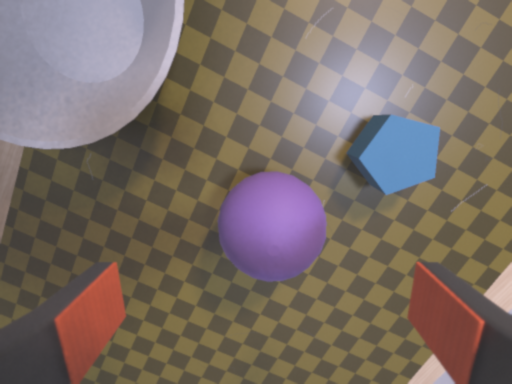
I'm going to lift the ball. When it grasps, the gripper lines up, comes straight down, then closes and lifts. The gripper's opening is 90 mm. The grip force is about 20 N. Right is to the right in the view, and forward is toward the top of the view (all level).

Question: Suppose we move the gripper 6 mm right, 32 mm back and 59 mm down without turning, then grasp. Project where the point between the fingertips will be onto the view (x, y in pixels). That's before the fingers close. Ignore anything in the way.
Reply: (274, 275)

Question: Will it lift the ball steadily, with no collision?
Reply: No

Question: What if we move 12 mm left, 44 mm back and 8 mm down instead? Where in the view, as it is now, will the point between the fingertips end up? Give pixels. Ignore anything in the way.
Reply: (230, 375)

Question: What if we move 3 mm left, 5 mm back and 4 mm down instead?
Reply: (253, 295)

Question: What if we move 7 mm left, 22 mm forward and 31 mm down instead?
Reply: (246, 194)

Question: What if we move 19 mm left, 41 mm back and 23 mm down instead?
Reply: (219, 336)

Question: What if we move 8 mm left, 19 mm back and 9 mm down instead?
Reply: (240, 319)

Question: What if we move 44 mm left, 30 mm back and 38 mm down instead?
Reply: (172, 293)

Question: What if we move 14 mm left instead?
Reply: (220, 289)

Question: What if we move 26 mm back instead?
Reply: (263, 356)
